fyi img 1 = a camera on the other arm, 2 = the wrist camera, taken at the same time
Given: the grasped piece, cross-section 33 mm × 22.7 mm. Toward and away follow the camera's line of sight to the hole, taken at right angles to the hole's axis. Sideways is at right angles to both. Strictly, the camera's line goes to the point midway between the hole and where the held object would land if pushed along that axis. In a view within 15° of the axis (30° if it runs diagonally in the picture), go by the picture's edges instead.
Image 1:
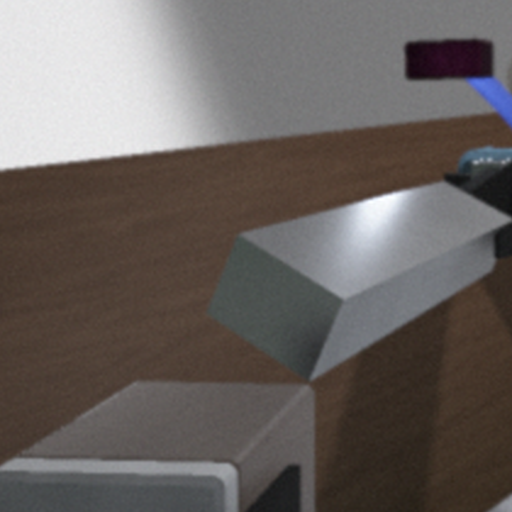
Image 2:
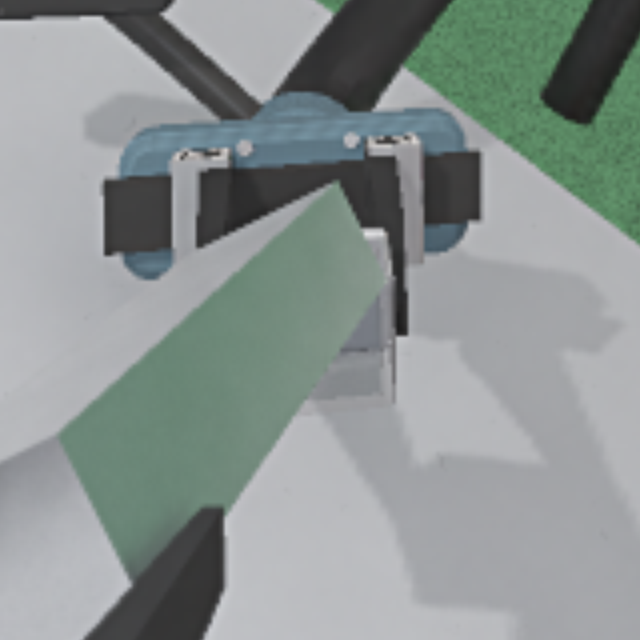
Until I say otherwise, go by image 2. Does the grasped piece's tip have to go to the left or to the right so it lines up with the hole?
right
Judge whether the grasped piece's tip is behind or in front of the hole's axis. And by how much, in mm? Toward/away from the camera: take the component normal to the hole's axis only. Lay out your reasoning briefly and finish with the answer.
Image 2: tip at [289, 267], hole at [302, 348]
Image 1: tip at [272, 306], hole at [221, 453]
Let g be the gap along the axis, d the offset away from image 2's camera, and s the offset to the right in image 2
s ≈ -4.6 mm
In image 2 it looks -15.6 mm out along the axis: 0.33 g + 0.94 d + 0.02 s = -15.6
In image 1 it looks 28.0 mm out along the axis: 0.57 g - 0.48 d - 0.66 s = 28.0
Solving: g = 23.1 mm, d = -24.6 mm
=> 24.6 mm in front
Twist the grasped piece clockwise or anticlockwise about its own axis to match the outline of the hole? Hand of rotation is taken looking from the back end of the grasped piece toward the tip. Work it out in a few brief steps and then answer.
Across its tip, its midline runs from [264, 216] to [314, 317]
Matched to the hole, that would run from [287, 211] to [290, 322]
So it's rolled about 25° anticlockwise
=> clockwise
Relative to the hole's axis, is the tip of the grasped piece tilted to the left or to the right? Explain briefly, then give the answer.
Tip at [289, 267]
50 mm back along its center line: [199, 358]
If it were straight, that would be at [276, 355]
The difference has a component of 76.5 px to the left
At about 6.42 px/mm, that's 76.5 / 6.42 = 11.9 mm
Its back end leans asin(11.9 / 50) = 14° that way, so its tip points to the right
=> right
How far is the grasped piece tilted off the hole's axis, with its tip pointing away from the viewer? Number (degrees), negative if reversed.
-2
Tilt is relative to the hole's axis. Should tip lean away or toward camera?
away
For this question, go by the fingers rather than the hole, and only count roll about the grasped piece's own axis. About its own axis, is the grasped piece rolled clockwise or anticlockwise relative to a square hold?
anticlockwise
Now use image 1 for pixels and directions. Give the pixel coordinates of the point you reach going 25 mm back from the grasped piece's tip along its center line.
[331, 282]
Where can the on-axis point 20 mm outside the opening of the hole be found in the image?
[262, 413]
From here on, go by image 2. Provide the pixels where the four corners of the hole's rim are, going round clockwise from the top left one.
[218, 301], [380, 287], [383, 394], [221, 412]
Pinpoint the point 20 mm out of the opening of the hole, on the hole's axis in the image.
[299, 383]
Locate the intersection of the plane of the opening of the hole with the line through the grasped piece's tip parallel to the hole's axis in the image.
[293, 237]
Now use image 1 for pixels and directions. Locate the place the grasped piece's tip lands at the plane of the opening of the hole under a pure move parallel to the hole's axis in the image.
[227, 336]
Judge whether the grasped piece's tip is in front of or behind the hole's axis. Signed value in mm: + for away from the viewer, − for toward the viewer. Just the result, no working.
-16.6
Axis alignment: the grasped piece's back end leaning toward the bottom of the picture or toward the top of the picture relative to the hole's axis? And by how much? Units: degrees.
9 degrees down
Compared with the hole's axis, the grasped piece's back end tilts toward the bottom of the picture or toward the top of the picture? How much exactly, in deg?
9 degrees down
